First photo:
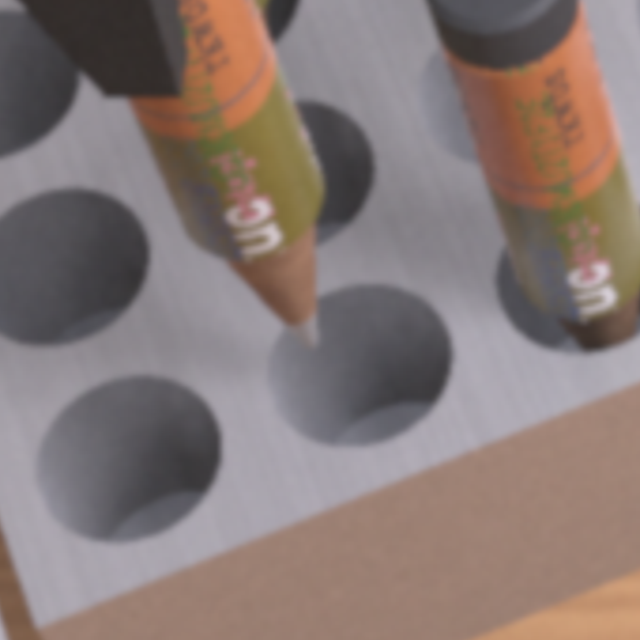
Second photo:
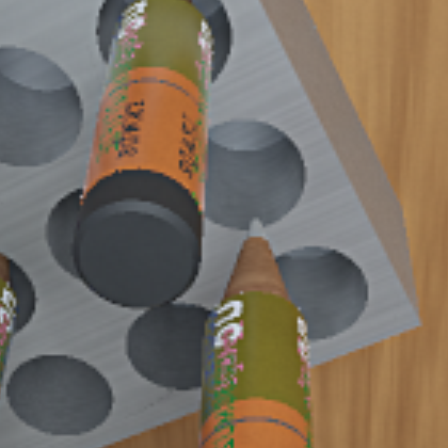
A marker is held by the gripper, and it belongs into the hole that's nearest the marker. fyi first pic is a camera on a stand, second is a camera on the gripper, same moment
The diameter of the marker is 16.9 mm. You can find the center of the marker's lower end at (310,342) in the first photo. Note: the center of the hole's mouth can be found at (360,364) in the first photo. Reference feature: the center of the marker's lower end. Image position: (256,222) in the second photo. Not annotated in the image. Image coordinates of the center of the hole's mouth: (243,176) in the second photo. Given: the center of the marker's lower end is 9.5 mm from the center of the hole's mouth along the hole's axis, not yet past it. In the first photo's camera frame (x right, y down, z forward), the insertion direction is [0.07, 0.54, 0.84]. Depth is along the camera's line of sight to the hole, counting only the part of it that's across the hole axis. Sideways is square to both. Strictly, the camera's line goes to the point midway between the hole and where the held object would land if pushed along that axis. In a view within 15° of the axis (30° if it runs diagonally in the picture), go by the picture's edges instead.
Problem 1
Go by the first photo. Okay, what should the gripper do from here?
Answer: Move the marker 5 mm right. Then push it straight in.
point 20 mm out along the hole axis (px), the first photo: (327,282)
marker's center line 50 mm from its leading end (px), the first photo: (218,120)
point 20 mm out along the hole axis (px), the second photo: (242,235)
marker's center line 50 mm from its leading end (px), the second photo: (256,400)
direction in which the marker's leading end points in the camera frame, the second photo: [0.00, -0.70, 0.72]
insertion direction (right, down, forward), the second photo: [0.00, -0.70, 0.72]
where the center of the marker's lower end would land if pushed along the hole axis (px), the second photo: (256,195)
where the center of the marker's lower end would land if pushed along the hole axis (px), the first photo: (326,380)

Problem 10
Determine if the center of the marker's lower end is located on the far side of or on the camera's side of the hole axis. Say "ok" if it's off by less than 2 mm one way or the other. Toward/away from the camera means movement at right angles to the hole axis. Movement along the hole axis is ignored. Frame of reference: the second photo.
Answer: far side

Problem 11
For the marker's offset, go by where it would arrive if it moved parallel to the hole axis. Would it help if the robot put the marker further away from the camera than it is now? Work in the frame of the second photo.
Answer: No

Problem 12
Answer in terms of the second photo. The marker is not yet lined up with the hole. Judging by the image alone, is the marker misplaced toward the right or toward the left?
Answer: Toward the right
